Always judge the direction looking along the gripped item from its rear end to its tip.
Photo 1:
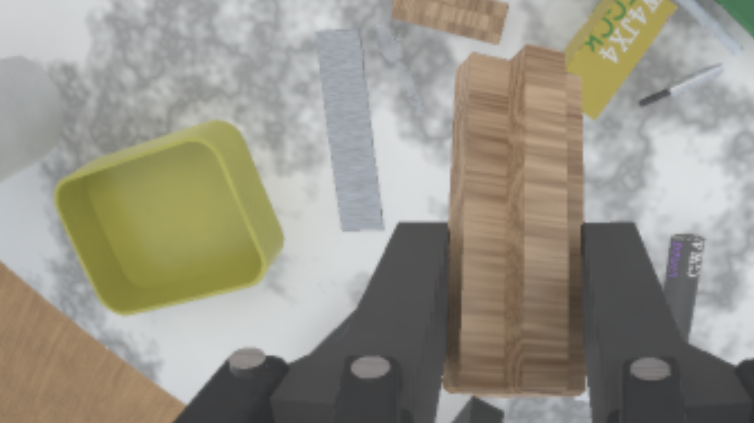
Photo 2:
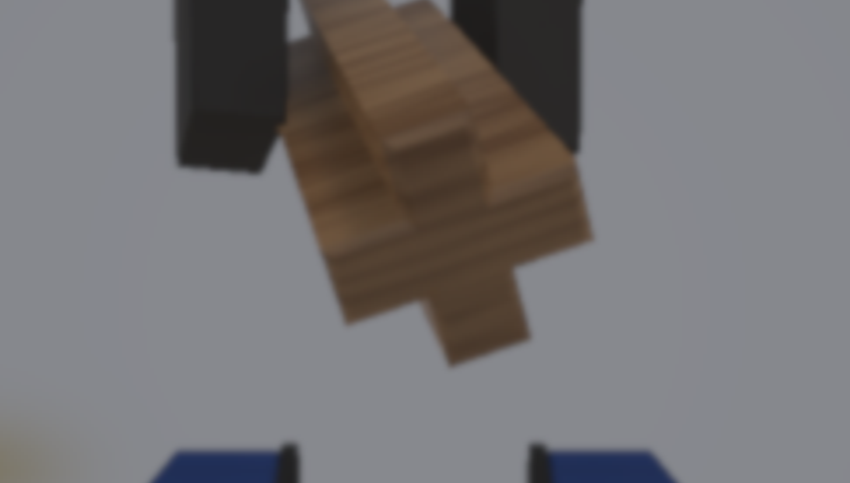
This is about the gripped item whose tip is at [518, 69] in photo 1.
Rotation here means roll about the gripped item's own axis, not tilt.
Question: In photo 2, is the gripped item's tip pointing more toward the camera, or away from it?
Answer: toward

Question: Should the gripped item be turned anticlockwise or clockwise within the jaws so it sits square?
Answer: anticlockwise
